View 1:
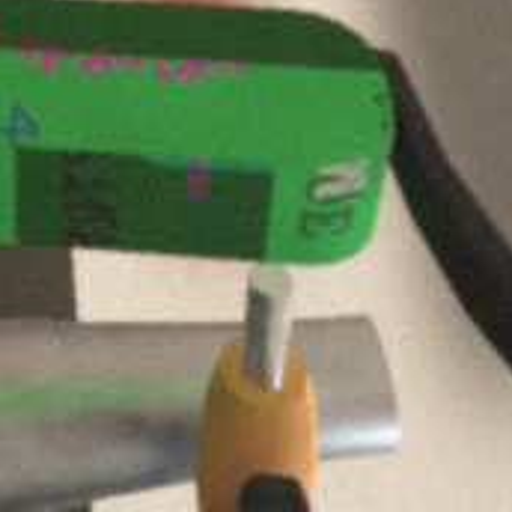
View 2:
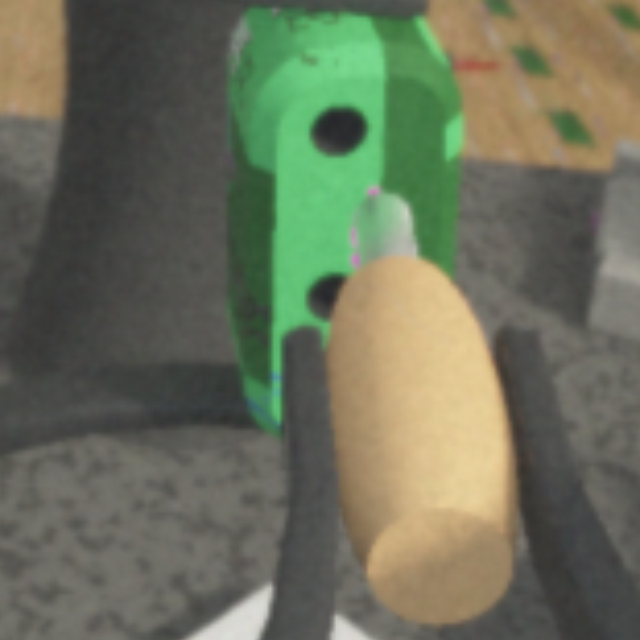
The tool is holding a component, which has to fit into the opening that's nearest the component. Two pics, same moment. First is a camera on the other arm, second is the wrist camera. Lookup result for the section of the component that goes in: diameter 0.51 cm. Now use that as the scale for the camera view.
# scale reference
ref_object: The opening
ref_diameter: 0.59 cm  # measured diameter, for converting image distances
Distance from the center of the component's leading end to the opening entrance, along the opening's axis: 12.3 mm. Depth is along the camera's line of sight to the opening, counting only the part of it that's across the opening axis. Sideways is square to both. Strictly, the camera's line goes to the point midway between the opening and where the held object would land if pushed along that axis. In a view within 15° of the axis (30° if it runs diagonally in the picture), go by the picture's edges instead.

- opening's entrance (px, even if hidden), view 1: (296, 211)
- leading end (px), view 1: (271, 278)
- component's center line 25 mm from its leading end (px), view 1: (256, 448)
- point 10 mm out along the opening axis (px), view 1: (288, 276)
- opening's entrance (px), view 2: (339, 131)
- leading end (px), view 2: (381, 216)
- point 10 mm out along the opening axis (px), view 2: (362, 188)
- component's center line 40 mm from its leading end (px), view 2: (438, 556)
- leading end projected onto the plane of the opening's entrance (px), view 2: (352, 143)
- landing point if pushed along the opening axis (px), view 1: (280, 200)

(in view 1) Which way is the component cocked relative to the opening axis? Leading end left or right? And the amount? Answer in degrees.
left, 1.4°

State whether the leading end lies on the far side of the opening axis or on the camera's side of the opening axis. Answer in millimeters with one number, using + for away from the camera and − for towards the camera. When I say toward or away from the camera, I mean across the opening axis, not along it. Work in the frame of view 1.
+1.0

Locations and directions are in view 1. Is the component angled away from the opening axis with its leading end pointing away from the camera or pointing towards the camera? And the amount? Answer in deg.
away, 7.6°

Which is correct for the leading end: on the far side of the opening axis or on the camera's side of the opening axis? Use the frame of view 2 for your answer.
far side

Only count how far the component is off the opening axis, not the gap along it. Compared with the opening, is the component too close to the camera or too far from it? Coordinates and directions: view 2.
Too far

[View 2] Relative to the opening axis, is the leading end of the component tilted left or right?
right
